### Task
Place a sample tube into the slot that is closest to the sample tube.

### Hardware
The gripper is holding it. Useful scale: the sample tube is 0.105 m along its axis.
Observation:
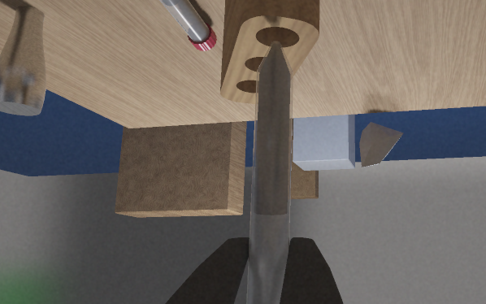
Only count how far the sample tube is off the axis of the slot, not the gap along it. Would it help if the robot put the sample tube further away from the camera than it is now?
Yes
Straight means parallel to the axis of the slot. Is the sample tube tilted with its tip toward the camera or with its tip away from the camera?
It's tilted 2° with its tip away from the camera.
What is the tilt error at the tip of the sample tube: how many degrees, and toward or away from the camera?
2° away from the camera
